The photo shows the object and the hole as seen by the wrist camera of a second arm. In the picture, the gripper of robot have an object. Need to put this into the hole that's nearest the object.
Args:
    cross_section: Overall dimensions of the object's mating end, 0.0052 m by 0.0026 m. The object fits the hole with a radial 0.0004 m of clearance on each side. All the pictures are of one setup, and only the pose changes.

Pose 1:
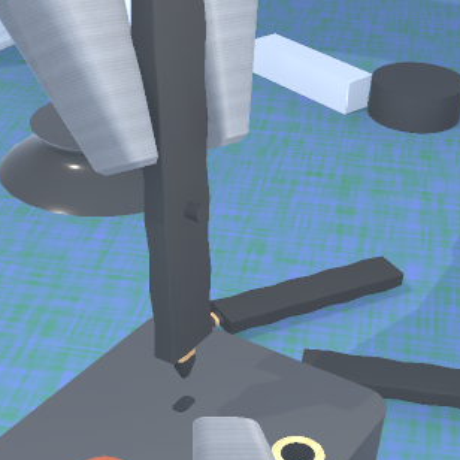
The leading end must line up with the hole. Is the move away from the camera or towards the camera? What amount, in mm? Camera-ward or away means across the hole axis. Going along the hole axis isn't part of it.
4 mm away

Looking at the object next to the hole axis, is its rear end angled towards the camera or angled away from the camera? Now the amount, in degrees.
1 degree away

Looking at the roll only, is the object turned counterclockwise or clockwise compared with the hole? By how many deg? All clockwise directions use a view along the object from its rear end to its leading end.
1 degree clockwise

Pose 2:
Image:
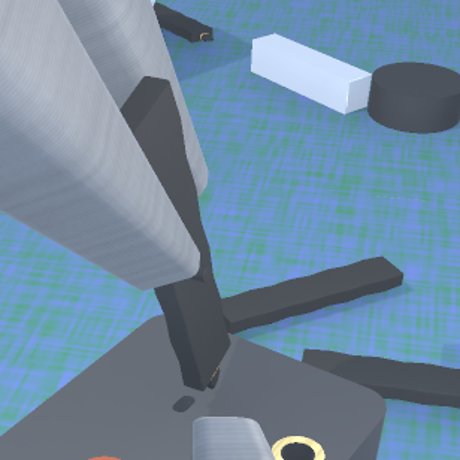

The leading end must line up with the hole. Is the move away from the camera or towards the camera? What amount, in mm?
4 mm towards

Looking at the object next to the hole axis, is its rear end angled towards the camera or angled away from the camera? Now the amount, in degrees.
16 degrees towards

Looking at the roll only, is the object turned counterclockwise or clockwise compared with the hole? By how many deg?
6 degrees counterclockwise

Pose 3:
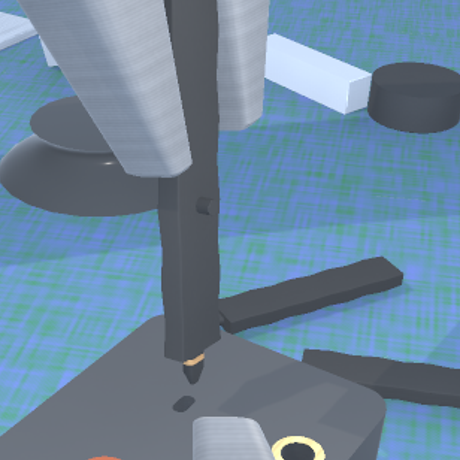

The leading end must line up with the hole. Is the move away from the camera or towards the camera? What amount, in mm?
3 mm away

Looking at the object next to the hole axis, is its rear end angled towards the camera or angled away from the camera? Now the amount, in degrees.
11 degrees away

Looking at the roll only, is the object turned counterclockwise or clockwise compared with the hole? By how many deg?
1 degree clockwise

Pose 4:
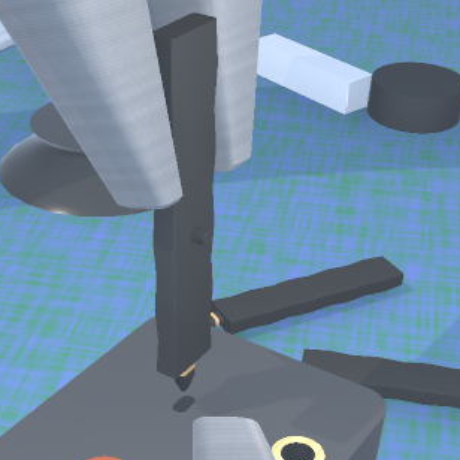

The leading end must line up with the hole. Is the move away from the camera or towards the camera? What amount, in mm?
0 mm

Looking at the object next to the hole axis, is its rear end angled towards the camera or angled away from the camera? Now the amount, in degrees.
0 degrees

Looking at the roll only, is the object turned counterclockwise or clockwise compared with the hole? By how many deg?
0 degrees
